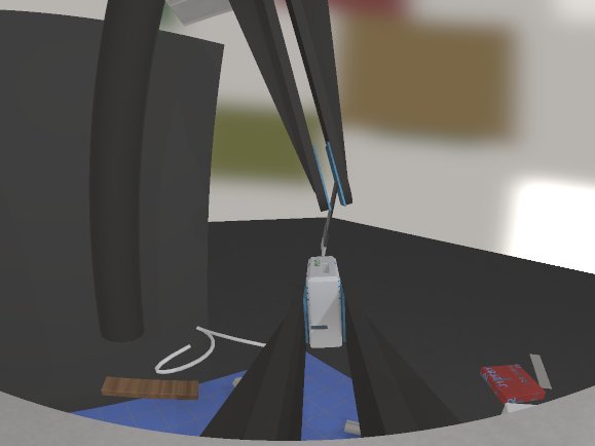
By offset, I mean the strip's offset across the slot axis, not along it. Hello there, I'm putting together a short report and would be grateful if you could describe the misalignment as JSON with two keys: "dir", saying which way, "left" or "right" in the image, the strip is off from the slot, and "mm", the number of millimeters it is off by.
{"dir": "left", "mm": 0.7}
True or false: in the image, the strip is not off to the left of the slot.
False
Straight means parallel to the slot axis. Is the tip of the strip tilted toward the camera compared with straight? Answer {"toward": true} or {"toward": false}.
{"toward": false}
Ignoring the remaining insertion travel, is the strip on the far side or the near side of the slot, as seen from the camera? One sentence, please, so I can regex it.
It is on the far side.
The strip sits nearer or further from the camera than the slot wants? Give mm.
Further, 11.2 mm.
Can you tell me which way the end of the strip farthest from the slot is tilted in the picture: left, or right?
Right
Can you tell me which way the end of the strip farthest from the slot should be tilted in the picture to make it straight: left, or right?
Left
